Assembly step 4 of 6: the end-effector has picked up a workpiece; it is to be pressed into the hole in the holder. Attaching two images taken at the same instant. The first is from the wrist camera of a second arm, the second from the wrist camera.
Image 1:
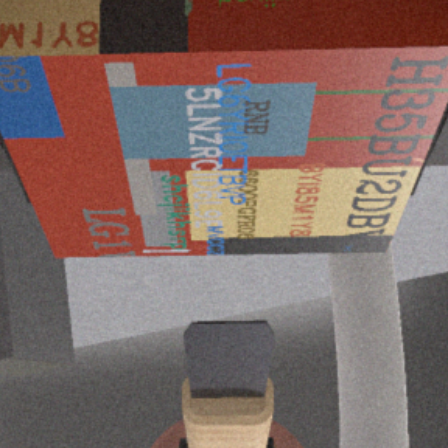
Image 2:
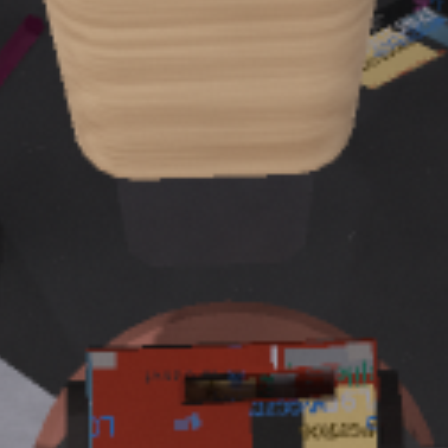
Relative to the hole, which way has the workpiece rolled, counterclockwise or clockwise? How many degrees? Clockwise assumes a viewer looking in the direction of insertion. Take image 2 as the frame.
0.0°

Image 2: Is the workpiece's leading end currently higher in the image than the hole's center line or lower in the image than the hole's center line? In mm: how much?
0 mm

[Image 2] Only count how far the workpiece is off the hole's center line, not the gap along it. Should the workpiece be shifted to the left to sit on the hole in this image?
No

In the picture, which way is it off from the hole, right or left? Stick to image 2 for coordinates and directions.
left
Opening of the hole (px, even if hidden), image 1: (188, 148)
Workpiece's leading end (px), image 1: (229, 322)
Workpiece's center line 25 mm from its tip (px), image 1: (228, 360)
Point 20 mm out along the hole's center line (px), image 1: (193, 217)
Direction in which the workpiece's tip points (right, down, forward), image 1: [-0.03, -0.29, -0.96]
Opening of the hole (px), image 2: (260, 384)
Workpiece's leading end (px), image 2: (217, 261)
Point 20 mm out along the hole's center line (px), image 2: (261, 354)
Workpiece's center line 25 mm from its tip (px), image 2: (215, 198)
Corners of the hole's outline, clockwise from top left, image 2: (184, 374), (335, 369), (336, 395), (185, 400)
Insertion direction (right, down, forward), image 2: [0.03, 0.24, 0.97]
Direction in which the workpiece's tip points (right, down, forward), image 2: [0.03, 0.24, 0.97]
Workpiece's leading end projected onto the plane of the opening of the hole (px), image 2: (221, 384)
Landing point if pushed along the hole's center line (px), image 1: (231, 145)
